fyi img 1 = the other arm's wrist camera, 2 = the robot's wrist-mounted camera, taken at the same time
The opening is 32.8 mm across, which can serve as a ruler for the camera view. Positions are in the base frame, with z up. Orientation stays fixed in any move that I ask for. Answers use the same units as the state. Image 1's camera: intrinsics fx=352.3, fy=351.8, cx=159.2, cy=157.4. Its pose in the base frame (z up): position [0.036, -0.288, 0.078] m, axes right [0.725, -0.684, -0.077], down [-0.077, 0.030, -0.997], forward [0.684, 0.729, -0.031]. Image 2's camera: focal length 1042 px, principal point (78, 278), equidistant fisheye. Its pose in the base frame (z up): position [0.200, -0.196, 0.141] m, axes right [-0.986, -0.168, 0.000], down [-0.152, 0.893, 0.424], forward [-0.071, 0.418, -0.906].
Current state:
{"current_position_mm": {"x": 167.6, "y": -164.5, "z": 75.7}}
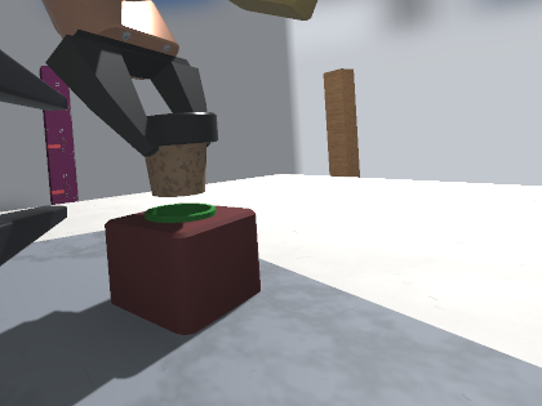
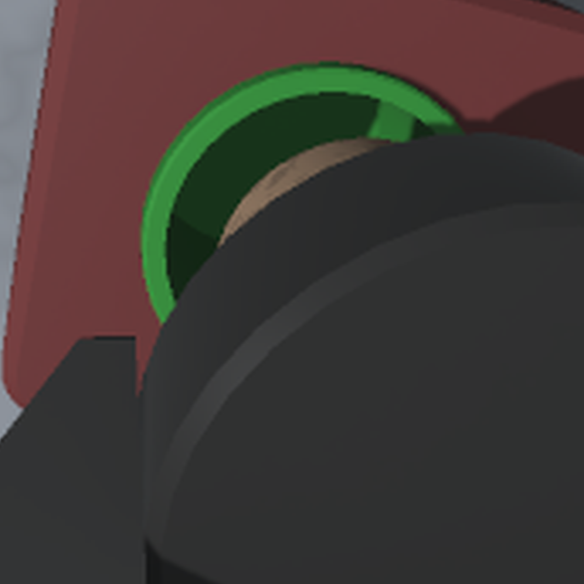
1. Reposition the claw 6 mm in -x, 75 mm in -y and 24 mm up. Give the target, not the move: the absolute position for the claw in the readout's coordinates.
{"x": 161.6, "y": -239.5, "z": 99.7}
